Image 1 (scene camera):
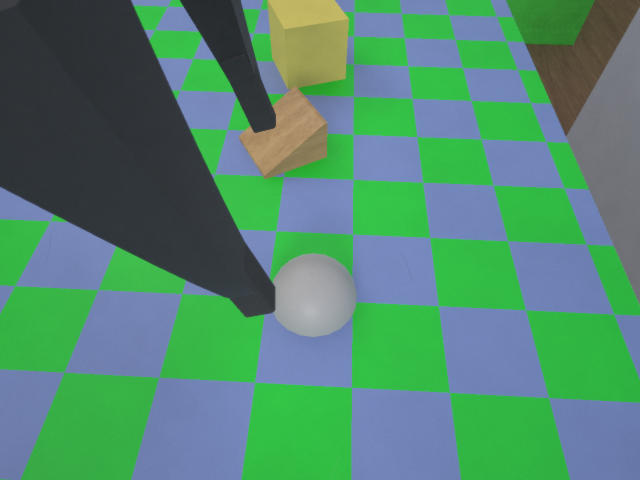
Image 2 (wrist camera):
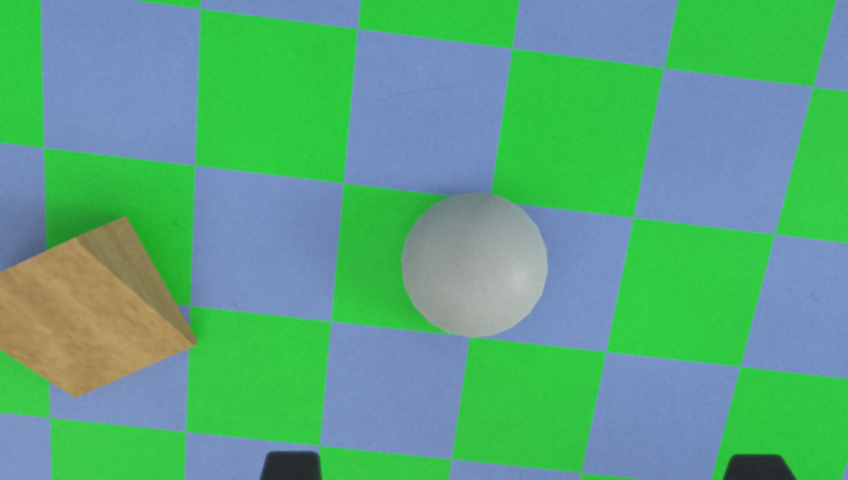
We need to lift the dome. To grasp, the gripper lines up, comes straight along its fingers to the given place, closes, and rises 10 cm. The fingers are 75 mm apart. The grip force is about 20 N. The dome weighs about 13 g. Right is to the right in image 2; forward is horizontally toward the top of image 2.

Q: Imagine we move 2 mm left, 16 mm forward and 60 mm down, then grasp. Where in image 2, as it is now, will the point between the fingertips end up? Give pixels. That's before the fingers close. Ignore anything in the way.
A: (481, 287)

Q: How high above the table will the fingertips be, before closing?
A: 17 mm

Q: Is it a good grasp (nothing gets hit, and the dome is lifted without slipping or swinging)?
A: No.

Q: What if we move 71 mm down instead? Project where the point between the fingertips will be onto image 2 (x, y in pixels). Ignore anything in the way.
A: (484, 327)

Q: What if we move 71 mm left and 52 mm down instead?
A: (224, 355)

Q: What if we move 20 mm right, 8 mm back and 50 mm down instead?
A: (565, 384)

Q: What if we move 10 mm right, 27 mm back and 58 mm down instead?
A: (520, 432)

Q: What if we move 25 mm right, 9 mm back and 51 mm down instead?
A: (585, 386)

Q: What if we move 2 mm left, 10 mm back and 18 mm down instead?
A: (497, 462)
